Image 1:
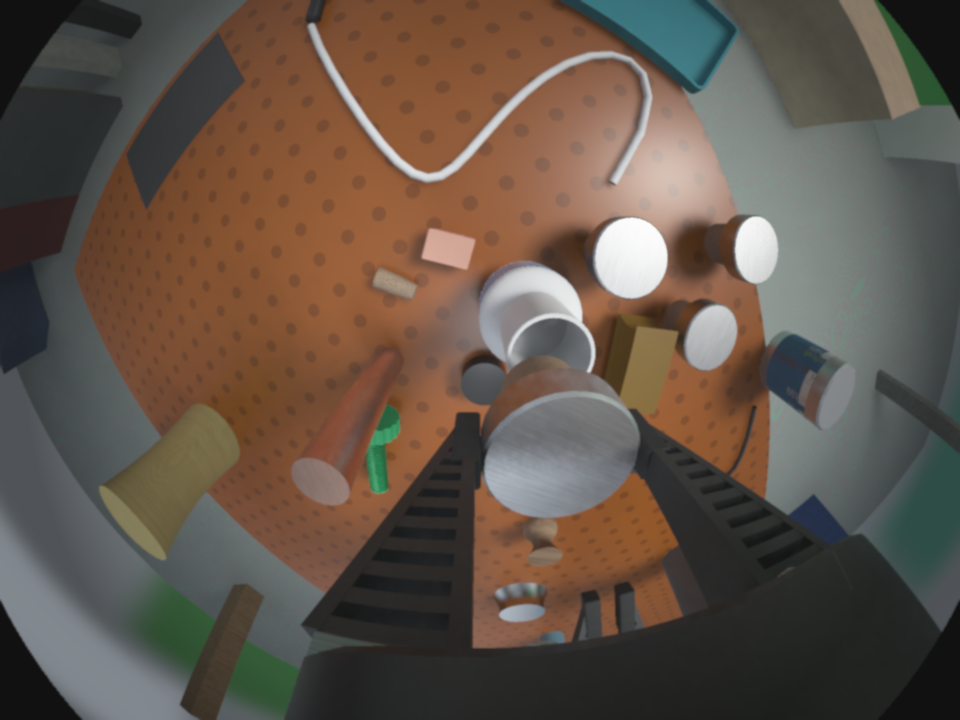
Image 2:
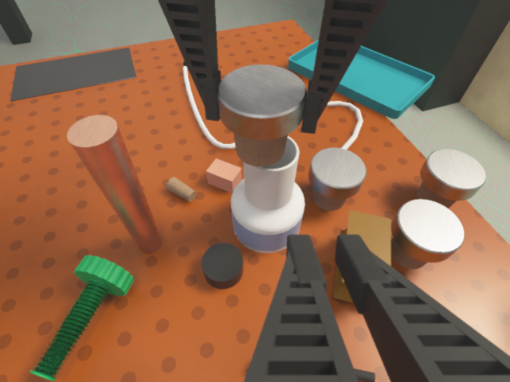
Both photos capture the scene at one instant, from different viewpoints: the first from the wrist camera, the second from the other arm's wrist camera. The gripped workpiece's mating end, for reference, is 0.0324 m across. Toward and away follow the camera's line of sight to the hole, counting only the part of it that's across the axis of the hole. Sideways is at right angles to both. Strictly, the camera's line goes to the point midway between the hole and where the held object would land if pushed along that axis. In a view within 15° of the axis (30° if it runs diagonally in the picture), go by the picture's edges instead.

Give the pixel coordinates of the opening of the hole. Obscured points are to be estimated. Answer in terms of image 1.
[551, 358]
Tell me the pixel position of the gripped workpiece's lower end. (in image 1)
[540, 391]
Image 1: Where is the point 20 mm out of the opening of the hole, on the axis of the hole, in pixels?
[563, 380]
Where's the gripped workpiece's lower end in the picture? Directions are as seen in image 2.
[260, 148]
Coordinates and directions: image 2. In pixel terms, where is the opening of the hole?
[271, 149]
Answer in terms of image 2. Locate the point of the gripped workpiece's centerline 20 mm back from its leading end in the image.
[260, 123]
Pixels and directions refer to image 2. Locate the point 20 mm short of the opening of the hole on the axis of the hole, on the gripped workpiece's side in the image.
[272, 126]
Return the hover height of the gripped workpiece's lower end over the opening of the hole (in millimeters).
10
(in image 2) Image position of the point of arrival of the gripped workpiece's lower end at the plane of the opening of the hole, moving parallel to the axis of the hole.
[259, 159]
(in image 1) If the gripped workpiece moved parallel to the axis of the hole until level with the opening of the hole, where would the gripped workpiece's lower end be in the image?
[536, 380]
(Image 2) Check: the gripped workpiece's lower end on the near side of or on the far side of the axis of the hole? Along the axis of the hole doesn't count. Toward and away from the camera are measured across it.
near side
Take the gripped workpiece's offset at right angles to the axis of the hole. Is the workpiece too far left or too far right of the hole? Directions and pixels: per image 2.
left
